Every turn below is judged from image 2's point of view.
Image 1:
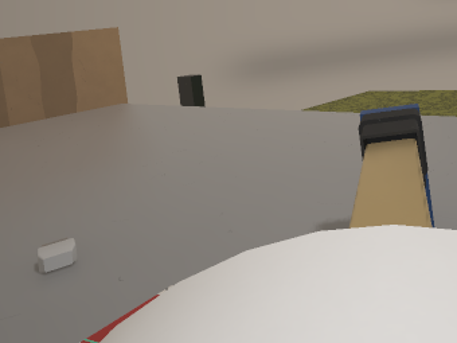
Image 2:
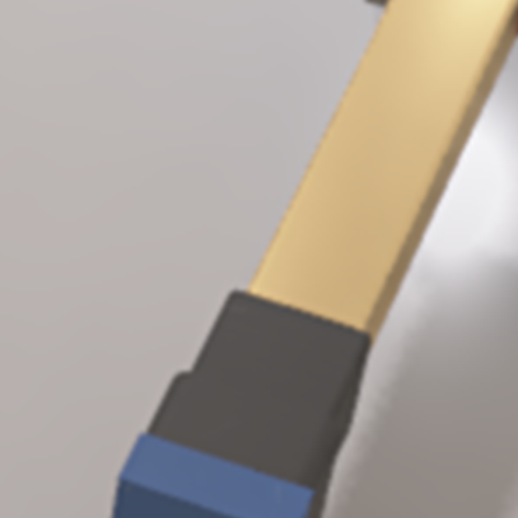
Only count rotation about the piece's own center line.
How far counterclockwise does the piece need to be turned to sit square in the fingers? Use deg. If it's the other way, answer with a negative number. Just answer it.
7
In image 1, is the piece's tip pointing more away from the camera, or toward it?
Away
